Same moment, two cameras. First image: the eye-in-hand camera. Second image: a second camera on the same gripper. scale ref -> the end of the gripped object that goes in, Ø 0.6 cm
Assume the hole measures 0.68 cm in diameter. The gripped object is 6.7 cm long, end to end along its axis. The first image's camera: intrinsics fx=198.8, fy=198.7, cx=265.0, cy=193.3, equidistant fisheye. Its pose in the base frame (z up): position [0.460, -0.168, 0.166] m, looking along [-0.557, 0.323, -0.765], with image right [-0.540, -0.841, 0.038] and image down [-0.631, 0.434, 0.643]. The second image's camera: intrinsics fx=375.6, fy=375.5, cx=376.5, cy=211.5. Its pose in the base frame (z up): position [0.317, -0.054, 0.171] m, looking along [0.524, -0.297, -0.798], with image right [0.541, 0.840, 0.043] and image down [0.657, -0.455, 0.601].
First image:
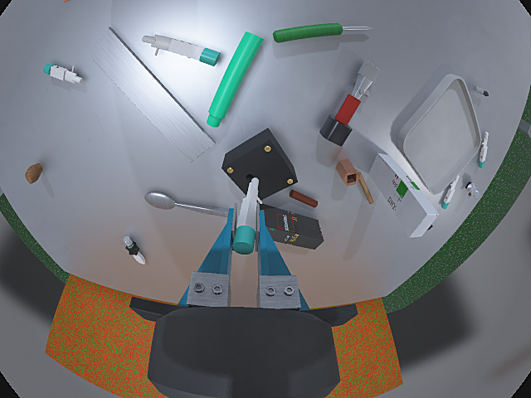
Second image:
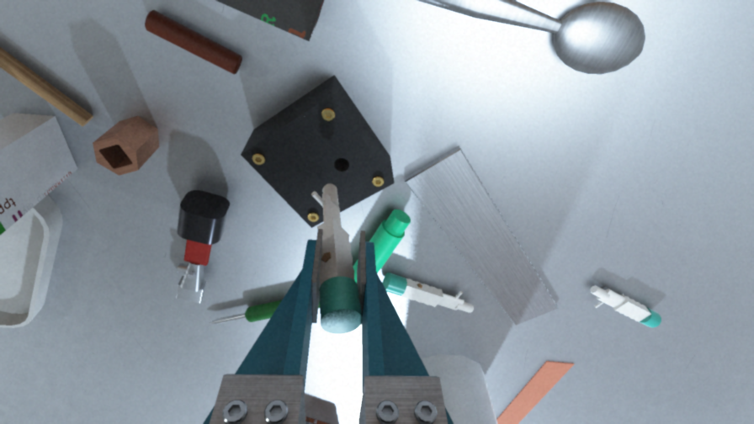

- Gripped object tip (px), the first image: [255, 180]
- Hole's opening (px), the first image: [249, 177]
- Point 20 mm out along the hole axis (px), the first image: [249, 192]
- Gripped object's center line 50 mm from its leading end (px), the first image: [246, 226]
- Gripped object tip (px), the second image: [329, 188]
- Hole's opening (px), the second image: [341, 164]
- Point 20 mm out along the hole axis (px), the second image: [340, 189]
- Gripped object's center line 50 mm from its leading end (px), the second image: [337, 276]
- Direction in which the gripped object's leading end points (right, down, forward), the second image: [-0.15, -0.62, 0.77]
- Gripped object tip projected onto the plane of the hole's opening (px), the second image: [331, 174]
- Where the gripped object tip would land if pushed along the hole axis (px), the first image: [255, 172]
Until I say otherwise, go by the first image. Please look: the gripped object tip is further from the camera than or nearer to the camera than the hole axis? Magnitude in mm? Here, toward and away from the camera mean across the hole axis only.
Nearer, 5.2 mm
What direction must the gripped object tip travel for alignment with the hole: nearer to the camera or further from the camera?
Further
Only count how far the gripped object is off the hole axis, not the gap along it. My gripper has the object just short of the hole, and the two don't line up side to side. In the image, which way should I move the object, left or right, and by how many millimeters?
Left, 4.7 mm
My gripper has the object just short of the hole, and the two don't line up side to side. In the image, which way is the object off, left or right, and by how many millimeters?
Right, 4.7 mm
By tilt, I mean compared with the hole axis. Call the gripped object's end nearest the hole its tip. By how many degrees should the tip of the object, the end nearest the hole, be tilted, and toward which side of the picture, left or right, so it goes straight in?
6.1° to the left
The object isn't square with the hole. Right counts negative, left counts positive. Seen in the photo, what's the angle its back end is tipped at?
6.1°
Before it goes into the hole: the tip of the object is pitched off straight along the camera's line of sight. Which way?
Away from the lens
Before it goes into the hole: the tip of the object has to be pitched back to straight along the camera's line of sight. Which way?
Toward the lens
